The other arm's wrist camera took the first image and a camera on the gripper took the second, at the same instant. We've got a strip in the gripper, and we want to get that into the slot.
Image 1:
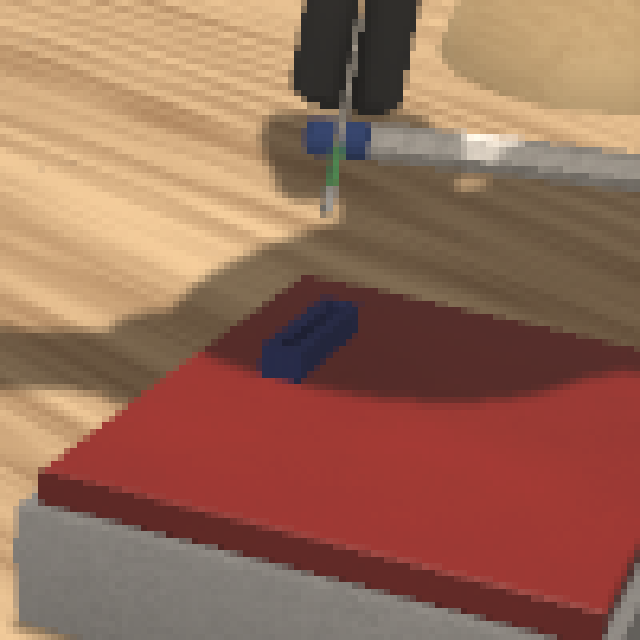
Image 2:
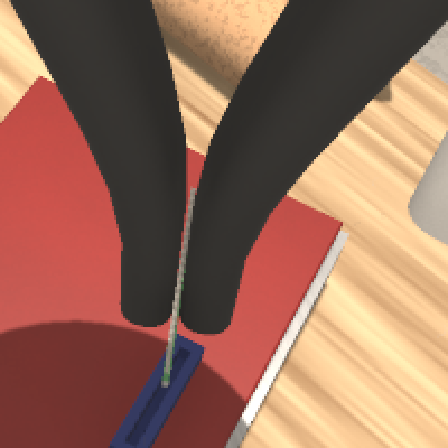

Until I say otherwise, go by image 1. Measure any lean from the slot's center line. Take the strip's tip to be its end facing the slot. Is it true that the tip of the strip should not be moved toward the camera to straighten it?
Yes

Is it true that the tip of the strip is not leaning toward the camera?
No

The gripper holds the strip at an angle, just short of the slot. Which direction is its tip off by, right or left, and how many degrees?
Left, 2.8 degrees

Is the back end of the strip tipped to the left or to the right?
right

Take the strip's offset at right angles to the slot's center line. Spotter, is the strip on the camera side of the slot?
Yes

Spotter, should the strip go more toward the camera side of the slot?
No

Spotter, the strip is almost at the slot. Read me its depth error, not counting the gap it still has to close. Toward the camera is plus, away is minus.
+3.6 mm
